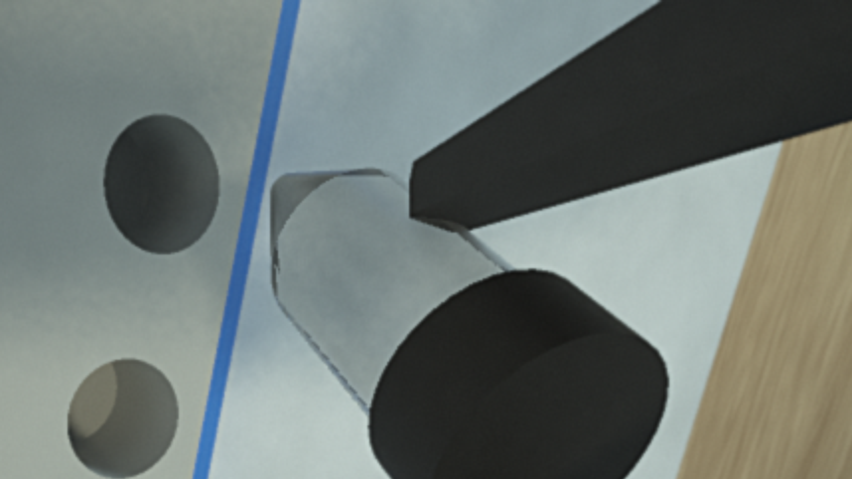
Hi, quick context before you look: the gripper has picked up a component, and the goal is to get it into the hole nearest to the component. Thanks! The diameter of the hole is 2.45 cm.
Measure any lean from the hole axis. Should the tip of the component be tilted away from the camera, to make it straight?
No
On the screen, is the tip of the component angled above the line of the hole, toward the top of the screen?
Yes
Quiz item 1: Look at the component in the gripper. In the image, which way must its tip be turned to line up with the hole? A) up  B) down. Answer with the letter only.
B
